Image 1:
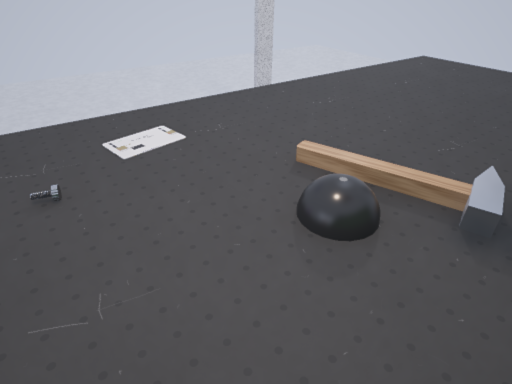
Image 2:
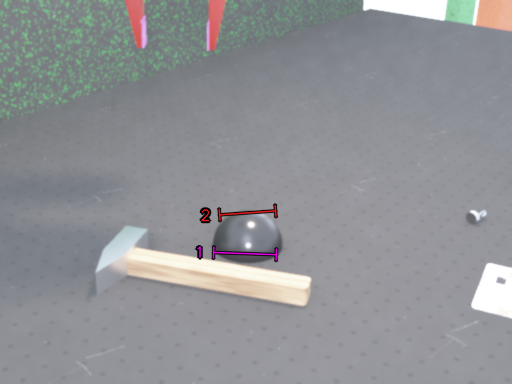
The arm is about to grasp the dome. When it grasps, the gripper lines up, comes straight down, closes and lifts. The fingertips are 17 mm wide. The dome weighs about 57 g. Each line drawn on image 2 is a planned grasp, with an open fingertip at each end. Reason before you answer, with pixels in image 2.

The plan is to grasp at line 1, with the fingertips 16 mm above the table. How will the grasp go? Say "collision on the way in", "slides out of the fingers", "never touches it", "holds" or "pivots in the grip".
Open fingertips: (213, 252) and (276, 254)
Way in: clear.
Between the pads: nothing. They close 4 mm to the side of it.
Answer: never touches it
